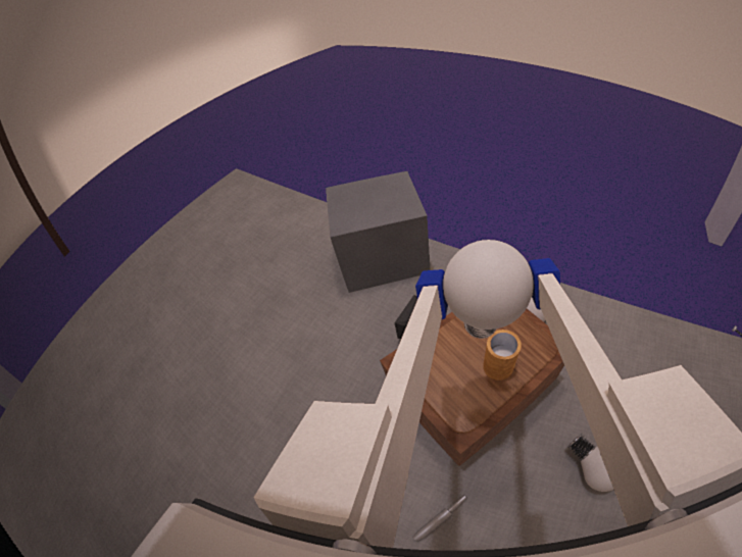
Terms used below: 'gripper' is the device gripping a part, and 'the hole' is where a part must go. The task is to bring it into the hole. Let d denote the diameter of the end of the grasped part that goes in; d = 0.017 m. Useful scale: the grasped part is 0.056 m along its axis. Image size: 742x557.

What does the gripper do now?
Tilt the part's top 2° left and 8° away from the camera, pivoting on its leading end. Move the part 14.8 mm right and 19.7 mm away from the camera. Then push it straight in.
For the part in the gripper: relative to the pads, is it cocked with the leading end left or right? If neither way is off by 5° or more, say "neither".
left
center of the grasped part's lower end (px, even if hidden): [480, 323]
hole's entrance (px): [504, 344]
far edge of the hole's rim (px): [506, 332]
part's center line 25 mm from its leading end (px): [485, 300]
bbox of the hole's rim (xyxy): [490, 332, 517, 356]
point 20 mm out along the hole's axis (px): [508, 328]
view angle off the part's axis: 24°
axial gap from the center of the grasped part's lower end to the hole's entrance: 51.1 mm
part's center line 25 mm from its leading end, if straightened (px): [484, 293]
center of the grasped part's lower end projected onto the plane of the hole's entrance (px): [475, 367]
